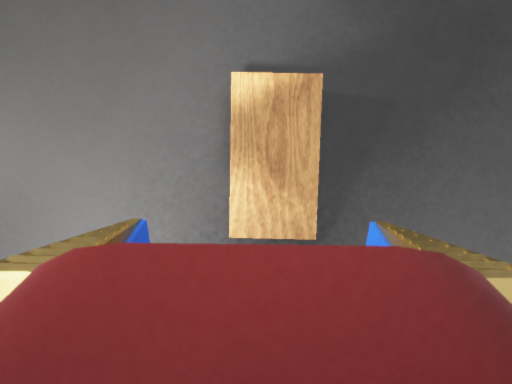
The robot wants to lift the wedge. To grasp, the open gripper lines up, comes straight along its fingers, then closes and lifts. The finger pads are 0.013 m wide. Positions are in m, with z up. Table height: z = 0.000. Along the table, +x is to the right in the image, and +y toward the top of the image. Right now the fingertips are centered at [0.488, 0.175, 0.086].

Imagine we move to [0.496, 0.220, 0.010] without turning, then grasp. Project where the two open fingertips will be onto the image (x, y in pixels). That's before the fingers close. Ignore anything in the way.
[207, 155] and [333, 156]

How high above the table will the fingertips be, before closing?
0.010 m

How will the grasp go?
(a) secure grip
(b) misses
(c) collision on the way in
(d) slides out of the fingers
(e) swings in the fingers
a

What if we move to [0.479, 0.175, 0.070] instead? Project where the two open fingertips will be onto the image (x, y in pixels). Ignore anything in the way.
[141, 233] and [331, 235]

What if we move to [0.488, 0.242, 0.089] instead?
[152, 50] and [362, 51]

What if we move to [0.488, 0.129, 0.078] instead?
[152, 361] and [364, 364]
